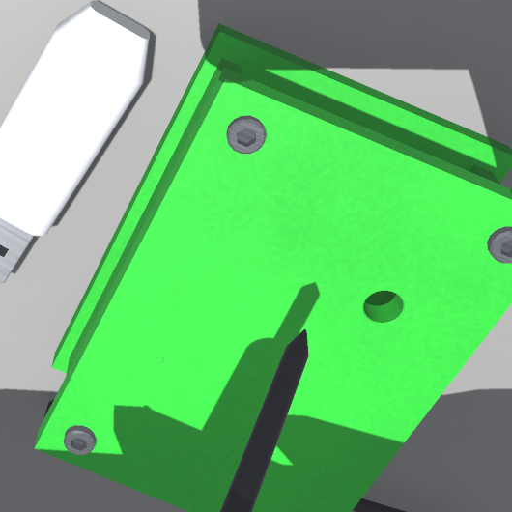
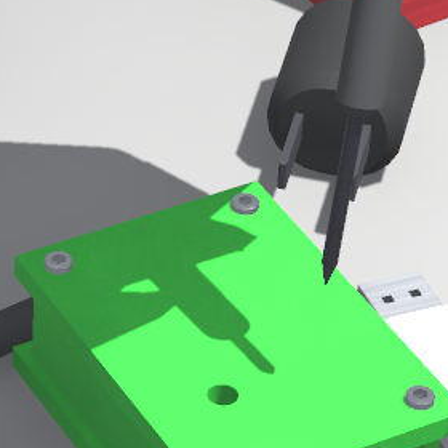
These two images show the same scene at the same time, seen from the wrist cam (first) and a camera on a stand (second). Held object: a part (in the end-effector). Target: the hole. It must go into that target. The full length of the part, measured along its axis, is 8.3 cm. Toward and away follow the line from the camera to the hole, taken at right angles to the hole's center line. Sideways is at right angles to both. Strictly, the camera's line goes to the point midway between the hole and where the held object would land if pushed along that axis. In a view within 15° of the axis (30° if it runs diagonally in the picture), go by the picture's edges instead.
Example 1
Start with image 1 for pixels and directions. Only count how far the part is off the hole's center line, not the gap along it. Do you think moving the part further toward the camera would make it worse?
Yes
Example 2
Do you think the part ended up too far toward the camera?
Yes
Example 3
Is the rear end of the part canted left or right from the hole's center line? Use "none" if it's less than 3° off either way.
Left
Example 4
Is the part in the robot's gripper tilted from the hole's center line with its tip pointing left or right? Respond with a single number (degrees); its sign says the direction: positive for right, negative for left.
20
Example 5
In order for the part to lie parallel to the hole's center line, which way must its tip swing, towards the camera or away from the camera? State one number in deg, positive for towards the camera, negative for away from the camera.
0
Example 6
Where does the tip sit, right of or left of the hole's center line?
Left
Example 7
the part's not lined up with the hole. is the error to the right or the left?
to the left
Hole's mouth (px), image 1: [383, 307]
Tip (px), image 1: [305, 330]
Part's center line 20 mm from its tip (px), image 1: [256, 459]
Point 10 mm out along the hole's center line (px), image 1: [399, 352]
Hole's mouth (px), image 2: [222, 394]
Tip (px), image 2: [325, 284]
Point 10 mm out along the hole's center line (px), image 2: [225, 347]
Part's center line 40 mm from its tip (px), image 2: [368, 47]
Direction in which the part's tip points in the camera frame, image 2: [-0.14, 0.94, 0.30]
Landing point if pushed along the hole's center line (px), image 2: [316, 377]
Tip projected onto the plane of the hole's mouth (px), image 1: [287, 244]
